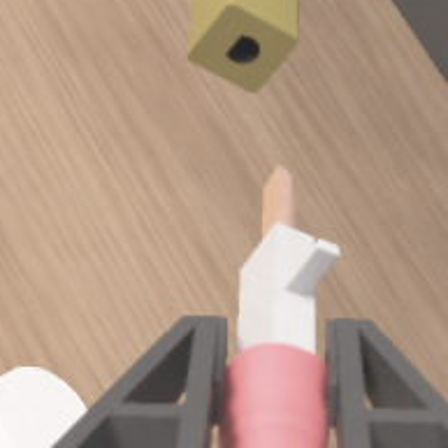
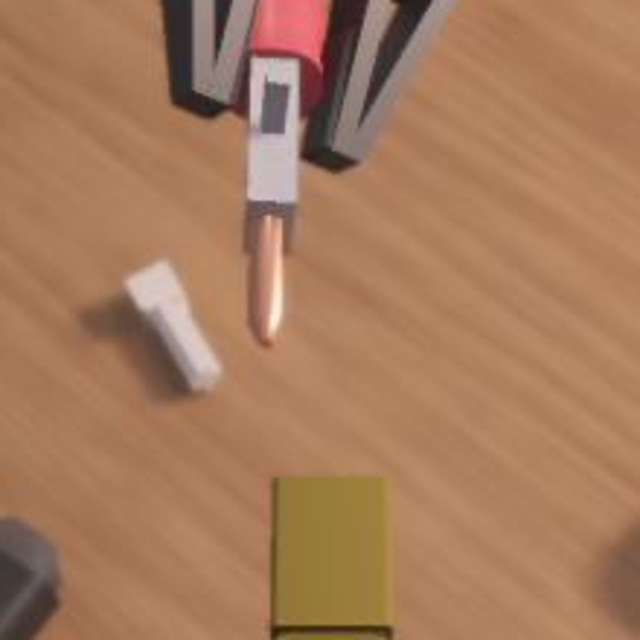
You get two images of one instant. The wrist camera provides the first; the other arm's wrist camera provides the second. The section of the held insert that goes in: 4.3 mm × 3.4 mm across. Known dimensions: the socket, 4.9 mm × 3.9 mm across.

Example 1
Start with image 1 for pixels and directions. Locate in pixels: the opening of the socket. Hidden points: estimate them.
(242, 49)
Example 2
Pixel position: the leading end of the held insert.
(279, 170)
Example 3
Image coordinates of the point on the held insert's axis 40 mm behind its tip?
(273, 413)
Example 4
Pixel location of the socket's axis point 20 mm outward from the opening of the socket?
(237, 146)
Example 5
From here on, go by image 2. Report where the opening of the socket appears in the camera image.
(331, 506)
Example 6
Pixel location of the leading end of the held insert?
(266, 343)
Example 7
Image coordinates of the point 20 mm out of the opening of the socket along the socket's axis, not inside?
(331, 339)
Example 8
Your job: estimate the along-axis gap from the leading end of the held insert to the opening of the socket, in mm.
19.8 mm
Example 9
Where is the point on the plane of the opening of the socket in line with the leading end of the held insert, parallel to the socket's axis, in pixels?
(263, 509)
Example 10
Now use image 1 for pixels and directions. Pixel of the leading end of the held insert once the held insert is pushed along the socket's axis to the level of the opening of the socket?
(281, 74)
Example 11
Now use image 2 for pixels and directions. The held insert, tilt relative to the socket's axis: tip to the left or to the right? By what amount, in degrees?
0°
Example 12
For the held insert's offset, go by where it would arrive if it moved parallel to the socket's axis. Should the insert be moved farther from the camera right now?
No
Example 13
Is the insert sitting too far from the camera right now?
Yes
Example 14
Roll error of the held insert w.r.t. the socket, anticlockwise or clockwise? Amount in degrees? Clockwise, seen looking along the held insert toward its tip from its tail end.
Anticlockwise, 5°
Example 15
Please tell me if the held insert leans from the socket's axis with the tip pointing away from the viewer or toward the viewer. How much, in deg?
0°
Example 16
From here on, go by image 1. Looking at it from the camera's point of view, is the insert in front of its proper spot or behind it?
behind
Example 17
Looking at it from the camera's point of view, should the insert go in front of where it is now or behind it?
front
